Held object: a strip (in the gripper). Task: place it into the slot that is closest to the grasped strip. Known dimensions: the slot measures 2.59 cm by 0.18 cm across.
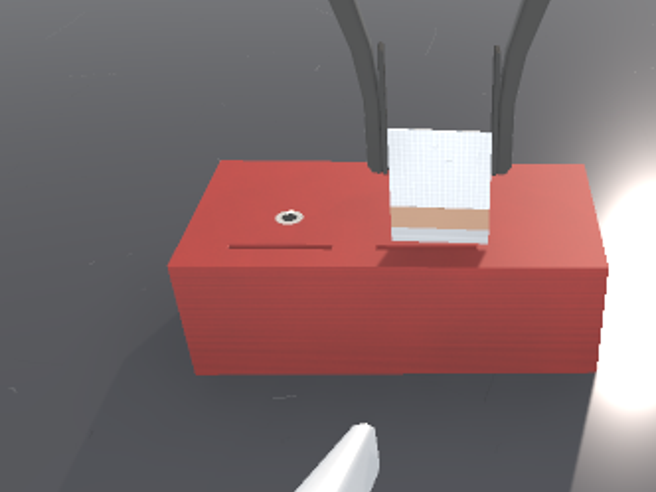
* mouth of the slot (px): (426, 247)
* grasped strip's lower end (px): (440, 241)
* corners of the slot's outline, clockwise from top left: (376, 245), (476, 245), (476, 249), (375, 249)
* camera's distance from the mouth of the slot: 22.5 cm
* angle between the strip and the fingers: 0°
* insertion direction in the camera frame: [-0.04, 0.78, 0.62]
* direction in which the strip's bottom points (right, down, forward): [-0.06, 0.78, 0.62]
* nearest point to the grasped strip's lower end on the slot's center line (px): (426, 242)
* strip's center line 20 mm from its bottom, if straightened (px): (438, 170)
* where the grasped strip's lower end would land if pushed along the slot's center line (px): (440, 246)
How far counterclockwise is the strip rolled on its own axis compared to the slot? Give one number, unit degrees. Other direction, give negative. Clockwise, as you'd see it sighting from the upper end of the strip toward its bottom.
-1
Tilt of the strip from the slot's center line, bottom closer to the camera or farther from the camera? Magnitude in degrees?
0°
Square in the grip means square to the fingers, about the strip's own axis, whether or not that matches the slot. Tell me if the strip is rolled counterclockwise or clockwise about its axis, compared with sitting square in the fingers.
clockwise
